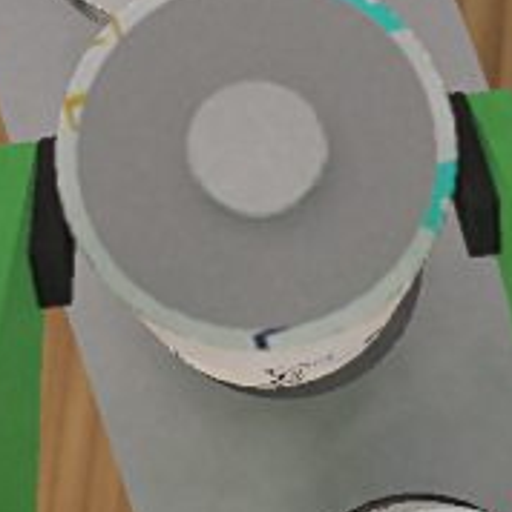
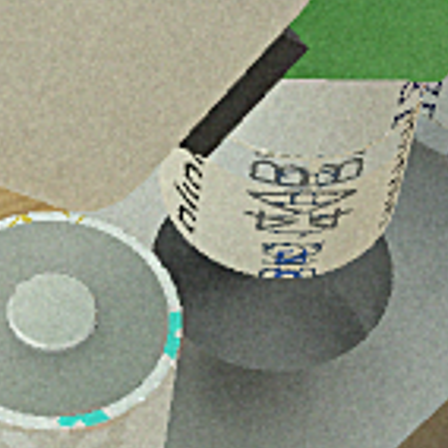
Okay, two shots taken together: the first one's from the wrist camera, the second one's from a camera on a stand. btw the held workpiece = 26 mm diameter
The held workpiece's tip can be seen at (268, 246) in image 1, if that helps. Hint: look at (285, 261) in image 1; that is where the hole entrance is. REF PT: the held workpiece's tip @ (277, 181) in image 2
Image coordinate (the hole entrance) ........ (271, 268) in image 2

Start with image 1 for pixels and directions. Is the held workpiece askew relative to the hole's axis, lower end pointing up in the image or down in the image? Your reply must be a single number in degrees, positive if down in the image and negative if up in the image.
0
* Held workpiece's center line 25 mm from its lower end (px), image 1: (264, 206)
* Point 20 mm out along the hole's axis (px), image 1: (284, 235)
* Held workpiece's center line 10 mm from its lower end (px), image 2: (288, 124)
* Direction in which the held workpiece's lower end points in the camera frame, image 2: [0.02, 0.43, 0.90]
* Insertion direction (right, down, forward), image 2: [0.02, 0.43, 0.90]
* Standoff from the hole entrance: 14.7 mm
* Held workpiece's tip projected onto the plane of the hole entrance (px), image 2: (262, 259)
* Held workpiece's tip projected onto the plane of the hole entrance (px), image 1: (270, 264)
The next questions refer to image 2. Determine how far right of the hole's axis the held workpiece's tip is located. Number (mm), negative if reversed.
-1.2
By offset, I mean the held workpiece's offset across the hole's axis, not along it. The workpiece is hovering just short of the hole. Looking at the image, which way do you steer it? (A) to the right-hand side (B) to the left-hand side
A
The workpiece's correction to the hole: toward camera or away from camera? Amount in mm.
Toward camera, 1.0 mm.
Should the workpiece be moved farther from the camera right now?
No
